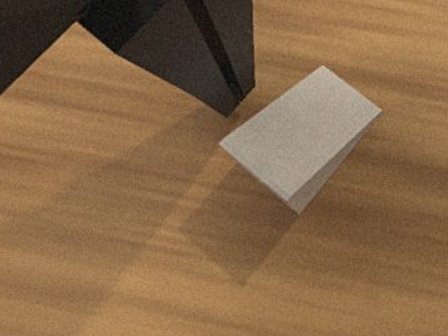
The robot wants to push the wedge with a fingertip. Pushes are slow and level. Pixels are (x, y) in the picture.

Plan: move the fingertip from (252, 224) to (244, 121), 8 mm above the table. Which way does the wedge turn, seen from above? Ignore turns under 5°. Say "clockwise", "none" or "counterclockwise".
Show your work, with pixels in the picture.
In the picture, it goes mostly up.
The center of mass is at (296, 145).
The push's line passes left of the center of mass.
Pushing up, left of the center of mass, turns it clockwise.
Answer: clockwise
